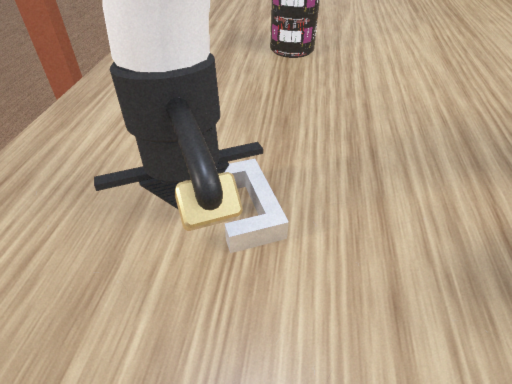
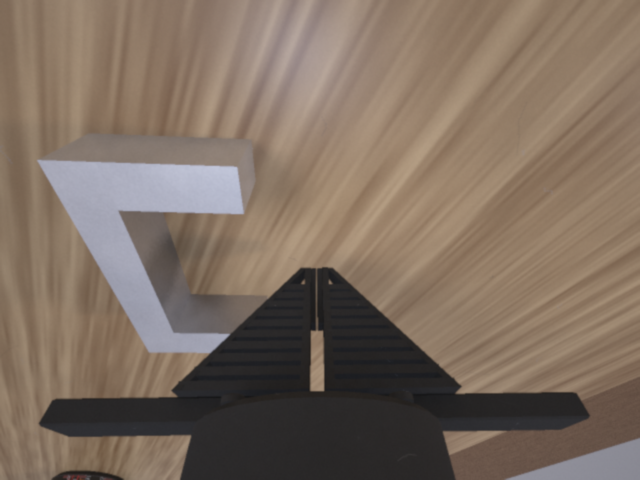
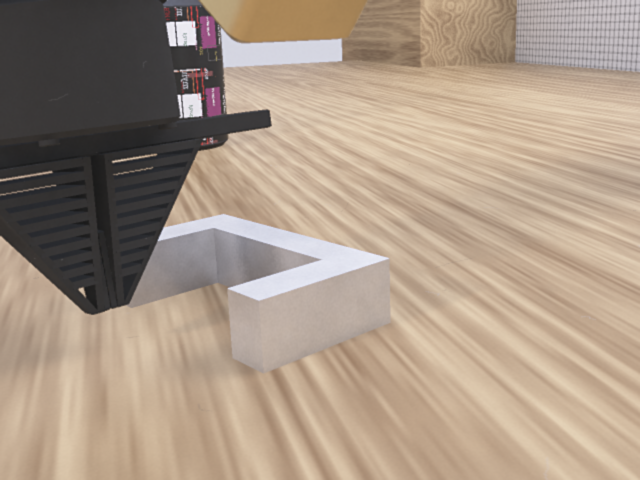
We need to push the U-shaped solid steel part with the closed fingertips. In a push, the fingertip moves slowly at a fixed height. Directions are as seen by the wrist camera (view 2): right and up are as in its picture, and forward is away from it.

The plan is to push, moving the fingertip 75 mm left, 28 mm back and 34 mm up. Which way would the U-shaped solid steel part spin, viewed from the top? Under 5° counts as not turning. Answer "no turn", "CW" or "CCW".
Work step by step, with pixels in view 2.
The push goes from [316, 271] to [47, 161].
In view 2, it goes mostly left.
The center of mass is at [174, 262]. Projected to the push's height, it's at [170, 268].
The push's line passes above the center of mass.
Pushing left, above the center of mass, turns it counterclockwise.
Answer: CCW
